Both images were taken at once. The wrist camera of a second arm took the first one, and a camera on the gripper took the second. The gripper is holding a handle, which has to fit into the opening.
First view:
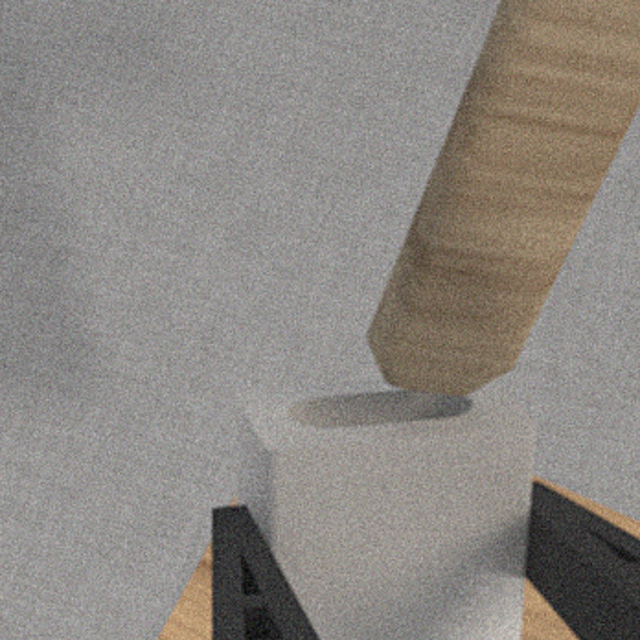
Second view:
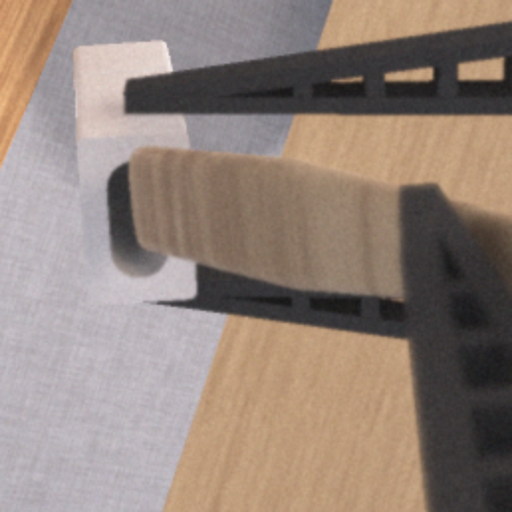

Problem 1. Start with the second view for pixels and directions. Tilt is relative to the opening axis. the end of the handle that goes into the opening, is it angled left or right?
left

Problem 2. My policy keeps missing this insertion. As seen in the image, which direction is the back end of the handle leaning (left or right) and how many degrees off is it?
Right, 17 degrees

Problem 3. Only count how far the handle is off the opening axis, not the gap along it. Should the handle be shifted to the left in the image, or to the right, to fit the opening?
It should be shifted to the left.

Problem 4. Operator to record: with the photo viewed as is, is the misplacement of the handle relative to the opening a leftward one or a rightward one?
Rightward

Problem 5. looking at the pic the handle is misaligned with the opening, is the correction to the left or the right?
to the left

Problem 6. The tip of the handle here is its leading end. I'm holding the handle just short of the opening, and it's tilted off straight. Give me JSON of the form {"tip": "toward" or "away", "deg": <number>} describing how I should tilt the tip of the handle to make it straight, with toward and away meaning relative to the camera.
{"tip": "toward", "deg": 13}

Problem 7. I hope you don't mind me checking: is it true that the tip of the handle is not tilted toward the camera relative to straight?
Yes

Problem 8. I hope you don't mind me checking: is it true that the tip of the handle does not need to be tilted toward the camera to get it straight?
No

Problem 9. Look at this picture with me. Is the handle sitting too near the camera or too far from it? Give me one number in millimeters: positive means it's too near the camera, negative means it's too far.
+4.3 mm

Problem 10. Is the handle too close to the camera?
Yes.
